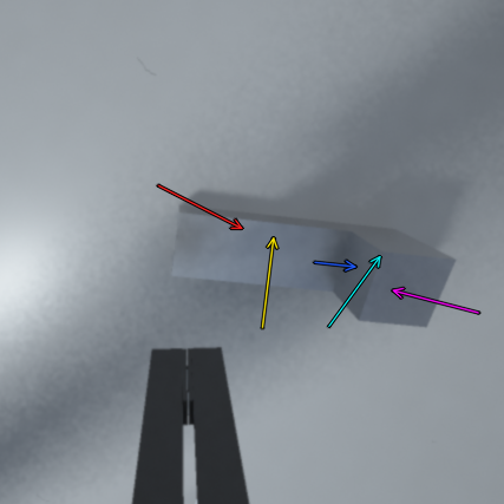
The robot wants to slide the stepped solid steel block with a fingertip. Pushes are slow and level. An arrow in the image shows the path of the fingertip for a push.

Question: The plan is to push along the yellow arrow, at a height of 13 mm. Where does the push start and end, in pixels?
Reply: From (262, 327) to (273, 238)

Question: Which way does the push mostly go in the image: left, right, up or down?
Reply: up

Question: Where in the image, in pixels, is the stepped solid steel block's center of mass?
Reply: (317, 259)

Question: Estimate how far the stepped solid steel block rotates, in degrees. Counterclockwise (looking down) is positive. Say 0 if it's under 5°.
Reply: -35
